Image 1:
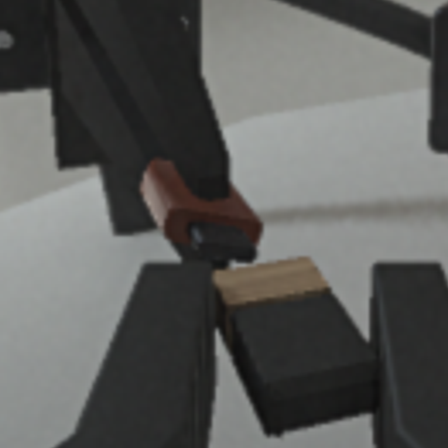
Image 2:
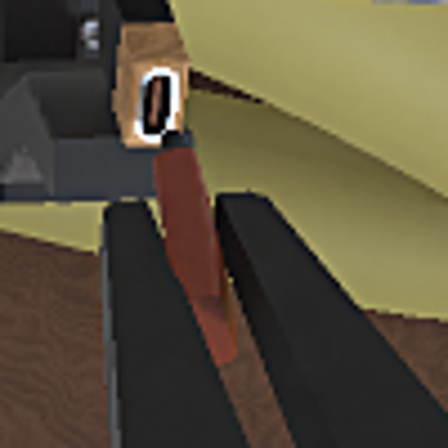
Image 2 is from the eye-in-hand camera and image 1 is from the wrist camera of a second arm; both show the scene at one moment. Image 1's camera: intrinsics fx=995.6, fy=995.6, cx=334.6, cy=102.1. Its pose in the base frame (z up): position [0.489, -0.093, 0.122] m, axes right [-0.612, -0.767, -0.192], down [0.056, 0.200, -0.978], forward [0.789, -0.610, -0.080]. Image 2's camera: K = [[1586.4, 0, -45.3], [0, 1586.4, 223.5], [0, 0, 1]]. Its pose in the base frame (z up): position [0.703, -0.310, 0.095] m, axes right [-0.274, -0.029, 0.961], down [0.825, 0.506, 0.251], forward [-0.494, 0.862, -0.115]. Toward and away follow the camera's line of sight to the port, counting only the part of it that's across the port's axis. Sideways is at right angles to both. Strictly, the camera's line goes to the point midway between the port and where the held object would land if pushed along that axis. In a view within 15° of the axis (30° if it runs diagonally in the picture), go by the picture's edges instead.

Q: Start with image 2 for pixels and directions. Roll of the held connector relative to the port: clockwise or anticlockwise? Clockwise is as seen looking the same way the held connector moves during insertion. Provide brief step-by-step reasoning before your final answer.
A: Across its tip, its midline runs from (166, 157) to (187, 152)
Matched to the port, that would run from (166, 154) to (187, 155)
So it's rolled about 19° anticlockwise
Final answer: anticlockwise
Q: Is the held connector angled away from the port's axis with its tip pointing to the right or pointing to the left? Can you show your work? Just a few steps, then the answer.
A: Tip at (177, 154)
20 mm back along its center line: (198, 269)
If it were straight, that would be at (213, 269)
The difference has a component of 14.5 px to the left
At about 9.45 px/mm, that's 14.5 / 9.45 = 1.5 mm
Its rear end leans asin(1.5 / 20) = 4° that way, so its tip points to the right
Final answer: right
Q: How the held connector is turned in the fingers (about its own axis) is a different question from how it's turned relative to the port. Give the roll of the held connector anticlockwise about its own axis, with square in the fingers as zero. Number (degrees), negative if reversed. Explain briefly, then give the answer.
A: Across its tip, its midline runs from (166, 157) to (187, 152)
Square in the fingers, that would run from (166, 154) to (187, 155)
So it's rolled about 19° anticlockwise
Final answer: 19
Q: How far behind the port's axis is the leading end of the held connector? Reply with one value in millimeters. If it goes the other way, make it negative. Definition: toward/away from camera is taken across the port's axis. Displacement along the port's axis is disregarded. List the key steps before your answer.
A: Image 2: tip at (177, 154), port at (157, 105)
Image 1: tip at (228, 252), port at (260, 285)
Let g be the gap along the axis, d the offset away from image 2's camera, and s the offset to the right in image 2
s ≈ 0.4 mm
In image 2 it looks 6.2 mm out along the axis: 0.62 g + 0.79 d = 6.2
In image 1 it looks -1.5 mm across the axis (right is positive): -0.72 d + 0.7 s = -1.5
Solving: g = 6.8 mm, d = 2.5 mm
Final answer: 2.5
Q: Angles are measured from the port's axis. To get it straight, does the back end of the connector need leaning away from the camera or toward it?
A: Away from the camera
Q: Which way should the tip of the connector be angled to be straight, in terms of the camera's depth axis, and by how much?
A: Toward the camera, 2°
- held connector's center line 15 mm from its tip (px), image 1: (201, 209)
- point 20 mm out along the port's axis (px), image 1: (219, 213)
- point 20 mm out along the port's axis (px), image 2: (191, 212)
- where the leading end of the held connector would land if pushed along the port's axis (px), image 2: (165, 119)
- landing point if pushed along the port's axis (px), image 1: (243, 279)
